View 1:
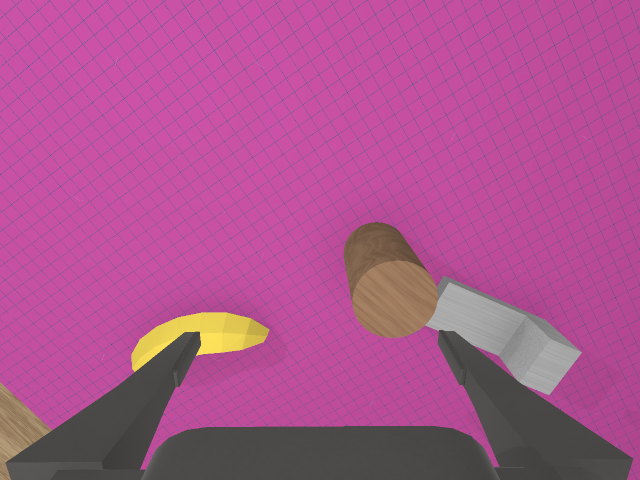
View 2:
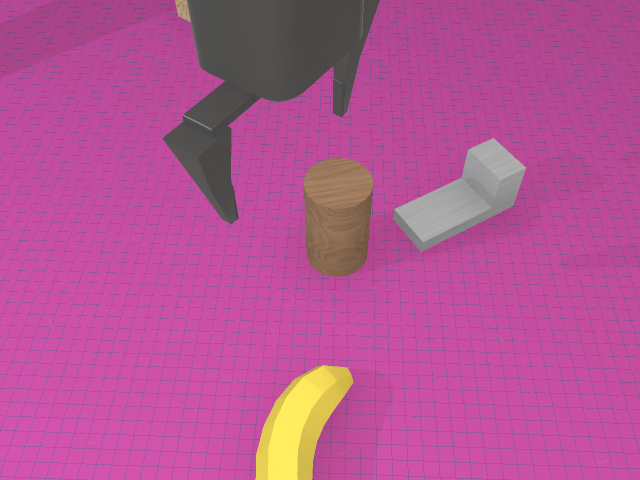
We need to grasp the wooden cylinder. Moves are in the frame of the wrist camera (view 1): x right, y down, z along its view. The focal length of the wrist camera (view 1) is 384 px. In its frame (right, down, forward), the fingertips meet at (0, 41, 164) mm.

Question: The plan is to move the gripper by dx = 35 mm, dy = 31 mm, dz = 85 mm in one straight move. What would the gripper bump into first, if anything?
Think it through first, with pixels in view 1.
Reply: Path of the gripper's tip: (319, 337) to (373, 351)
Height above the table: 127 mm to 55 mm
Nothing is in the way.
Answer: Nothing

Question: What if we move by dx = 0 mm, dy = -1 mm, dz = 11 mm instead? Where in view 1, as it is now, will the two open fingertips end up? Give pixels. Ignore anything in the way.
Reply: (208, 328) and (430, 327)

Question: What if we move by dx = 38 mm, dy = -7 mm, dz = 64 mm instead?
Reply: (298, 298) and (469, 297)

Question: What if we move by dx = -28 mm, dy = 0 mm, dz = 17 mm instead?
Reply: (153, 328) and (368, 327)

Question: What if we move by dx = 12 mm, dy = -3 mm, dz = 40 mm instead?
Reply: (246, 313) and (436, 312)

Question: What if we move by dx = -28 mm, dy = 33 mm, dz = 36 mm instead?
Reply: (168, 383) and (362, 382)

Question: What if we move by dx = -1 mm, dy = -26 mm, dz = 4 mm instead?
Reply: (200, 276) and (432, 275)

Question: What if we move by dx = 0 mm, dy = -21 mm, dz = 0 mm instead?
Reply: (200, 289) and (437, 288)
